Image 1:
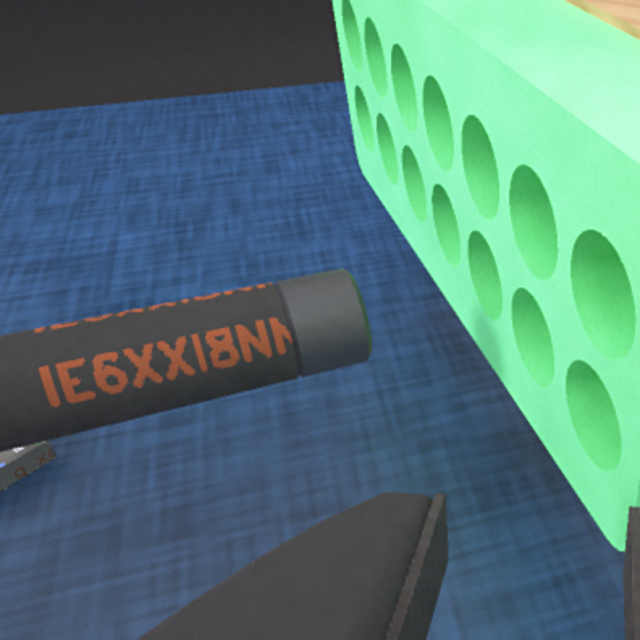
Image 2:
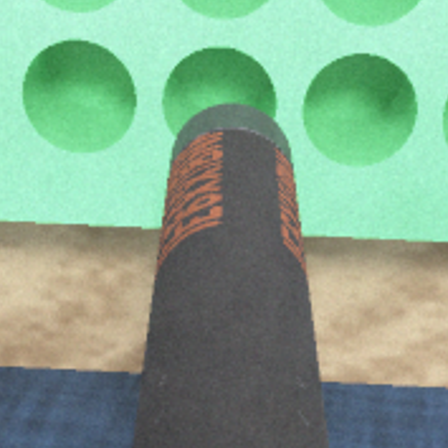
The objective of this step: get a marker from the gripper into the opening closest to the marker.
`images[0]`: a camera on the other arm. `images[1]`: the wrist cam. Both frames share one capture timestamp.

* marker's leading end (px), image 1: [358, 314]
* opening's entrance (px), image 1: [484, 276]
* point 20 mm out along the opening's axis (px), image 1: [393, 297]
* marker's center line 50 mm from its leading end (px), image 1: [73, 377]
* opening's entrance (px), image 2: [219, 104]
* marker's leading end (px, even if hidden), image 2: [231, 162]
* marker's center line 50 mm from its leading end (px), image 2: [231, 289]
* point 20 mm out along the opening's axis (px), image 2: [214, 144]
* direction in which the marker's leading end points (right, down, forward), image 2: [-0.01, -0.49, 0.87]
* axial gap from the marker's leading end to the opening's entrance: 28.0 mm
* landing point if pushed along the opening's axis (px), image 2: [237, 105]
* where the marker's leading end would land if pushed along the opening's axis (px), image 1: [489, 282]
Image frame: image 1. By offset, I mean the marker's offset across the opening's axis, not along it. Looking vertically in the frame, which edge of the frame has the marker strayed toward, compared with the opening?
The bottom edge
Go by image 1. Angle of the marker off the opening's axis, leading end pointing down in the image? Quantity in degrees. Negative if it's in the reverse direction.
1
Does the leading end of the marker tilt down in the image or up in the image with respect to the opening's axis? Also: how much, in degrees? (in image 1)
down, 1 degree
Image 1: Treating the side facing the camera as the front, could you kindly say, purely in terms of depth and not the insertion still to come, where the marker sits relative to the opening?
In front of it
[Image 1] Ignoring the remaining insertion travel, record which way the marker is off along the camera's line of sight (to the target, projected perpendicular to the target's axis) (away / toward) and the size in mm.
Toward, 2.5 mm
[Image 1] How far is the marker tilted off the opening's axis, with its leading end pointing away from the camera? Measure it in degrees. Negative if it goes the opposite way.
3
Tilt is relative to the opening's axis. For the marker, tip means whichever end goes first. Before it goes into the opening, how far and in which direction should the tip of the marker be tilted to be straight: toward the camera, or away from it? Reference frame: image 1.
3° toward the camera
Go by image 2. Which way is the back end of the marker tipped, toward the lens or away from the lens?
Toward the lens
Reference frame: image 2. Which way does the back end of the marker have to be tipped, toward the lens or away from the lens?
Away from the lens
